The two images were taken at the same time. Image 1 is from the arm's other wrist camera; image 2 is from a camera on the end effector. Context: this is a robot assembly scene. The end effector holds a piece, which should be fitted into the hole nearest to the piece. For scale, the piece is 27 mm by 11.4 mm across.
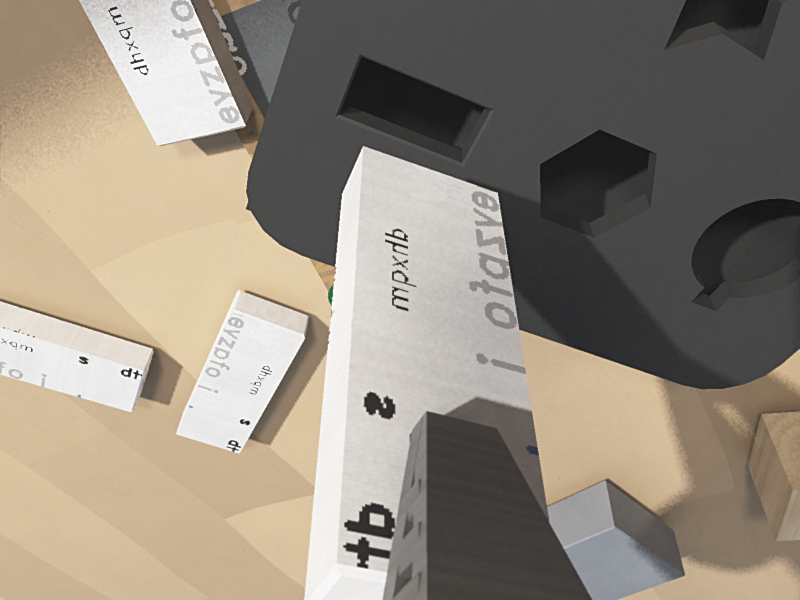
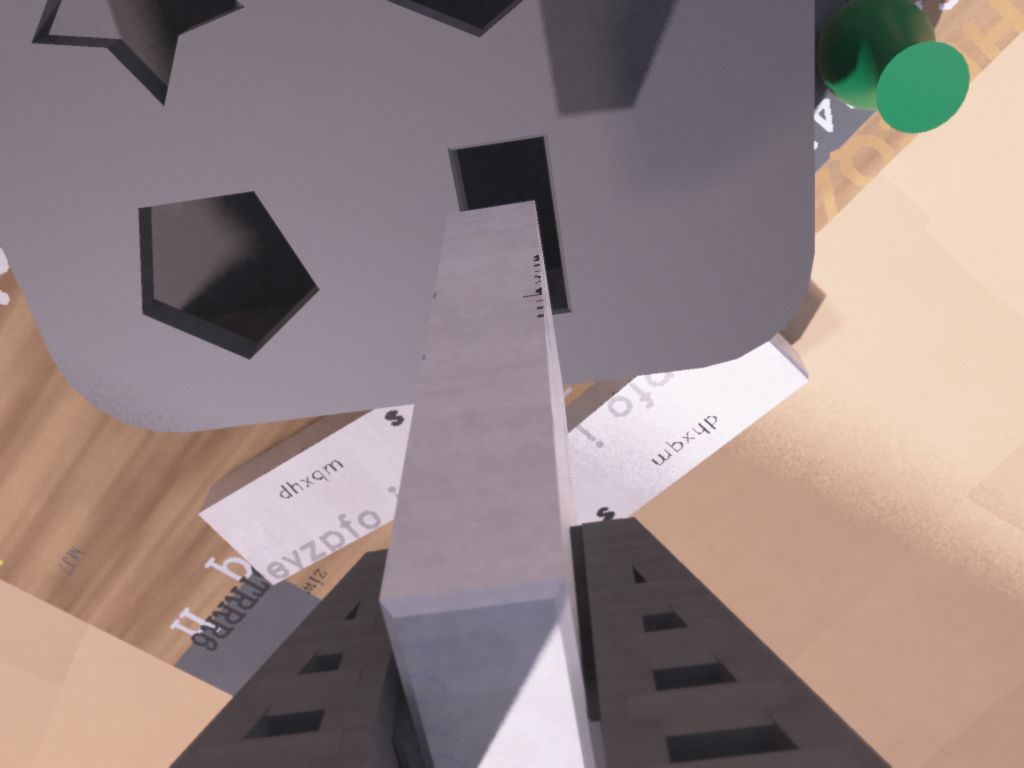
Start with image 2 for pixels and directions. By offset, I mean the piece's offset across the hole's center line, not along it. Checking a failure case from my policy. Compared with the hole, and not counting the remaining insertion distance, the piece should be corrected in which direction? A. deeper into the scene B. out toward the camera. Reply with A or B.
A
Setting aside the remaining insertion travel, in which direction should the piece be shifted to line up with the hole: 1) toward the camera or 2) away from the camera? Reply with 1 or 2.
2
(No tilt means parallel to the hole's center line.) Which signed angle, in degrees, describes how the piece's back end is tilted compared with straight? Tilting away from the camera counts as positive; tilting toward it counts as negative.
-4°
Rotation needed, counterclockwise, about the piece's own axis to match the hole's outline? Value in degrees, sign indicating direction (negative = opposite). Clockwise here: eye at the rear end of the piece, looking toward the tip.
0
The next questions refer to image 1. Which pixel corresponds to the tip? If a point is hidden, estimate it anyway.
(419,190)
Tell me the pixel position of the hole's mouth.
(414,113)
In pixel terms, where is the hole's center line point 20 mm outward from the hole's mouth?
(411,162)
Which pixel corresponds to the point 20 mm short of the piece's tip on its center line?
(422,261)
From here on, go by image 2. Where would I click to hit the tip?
(507,299)
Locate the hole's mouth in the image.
(512,233)
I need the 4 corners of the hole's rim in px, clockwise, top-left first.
(451,151), (543,137), (568,309), (484,320)
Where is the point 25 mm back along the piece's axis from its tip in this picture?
(507,383)
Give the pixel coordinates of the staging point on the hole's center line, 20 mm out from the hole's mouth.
(510,286)
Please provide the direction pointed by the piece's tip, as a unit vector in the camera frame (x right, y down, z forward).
[0.00, -0.46, 0.89]
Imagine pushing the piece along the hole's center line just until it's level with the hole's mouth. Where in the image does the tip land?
(511,221)
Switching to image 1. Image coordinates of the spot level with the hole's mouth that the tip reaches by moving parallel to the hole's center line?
(422,117)
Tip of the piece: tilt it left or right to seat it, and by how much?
Right by 3°
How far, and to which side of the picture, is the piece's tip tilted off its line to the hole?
3° to the left
